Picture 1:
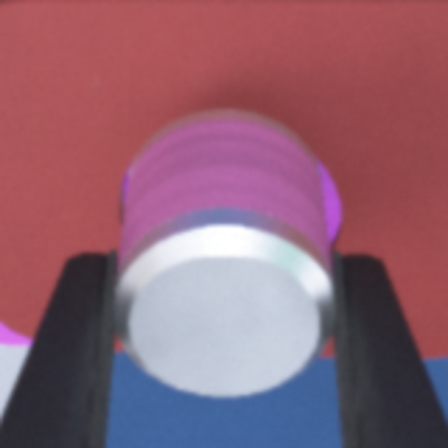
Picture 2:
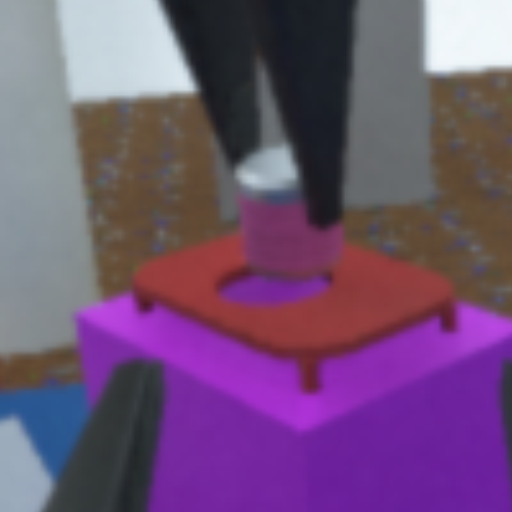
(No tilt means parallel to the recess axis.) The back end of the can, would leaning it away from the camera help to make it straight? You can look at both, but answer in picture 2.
Yes
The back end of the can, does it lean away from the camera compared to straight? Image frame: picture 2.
No
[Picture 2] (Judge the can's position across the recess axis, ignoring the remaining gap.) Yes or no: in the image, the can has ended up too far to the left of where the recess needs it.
No
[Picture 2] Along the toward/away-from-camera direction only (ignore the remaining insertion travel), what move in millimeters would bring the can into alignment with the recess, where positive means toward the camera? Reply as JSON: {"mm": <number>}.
{"mm": 4.1}
